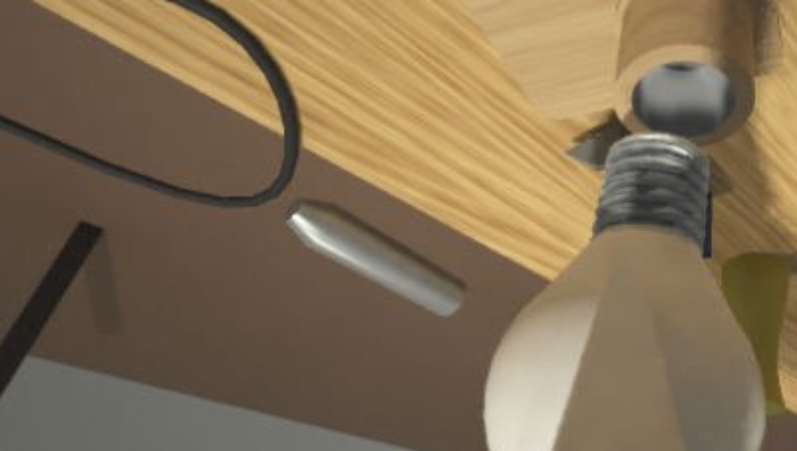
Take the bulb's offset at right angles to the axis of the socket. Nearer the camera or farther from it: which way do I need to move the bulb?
Nearer the camera.
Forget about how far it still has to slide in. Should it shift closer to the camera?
Yes
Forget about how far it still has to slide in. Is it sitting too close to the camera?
No
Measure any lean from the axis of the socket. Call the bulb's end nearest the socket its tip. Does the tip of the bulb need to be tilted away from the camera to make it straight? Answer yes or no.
yes
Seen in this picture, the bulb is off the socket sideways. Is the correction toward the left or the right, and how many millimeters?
Toward the right, 5.5 mm
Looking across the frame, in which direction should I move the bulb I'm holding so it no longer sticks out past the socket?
To the right.
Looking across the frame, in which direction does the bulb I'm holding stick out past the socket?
To the left.
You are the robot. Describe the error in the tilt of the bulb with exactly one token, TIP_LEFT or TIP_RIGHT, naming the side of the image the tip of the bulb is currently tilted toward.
TIP_RIGHT
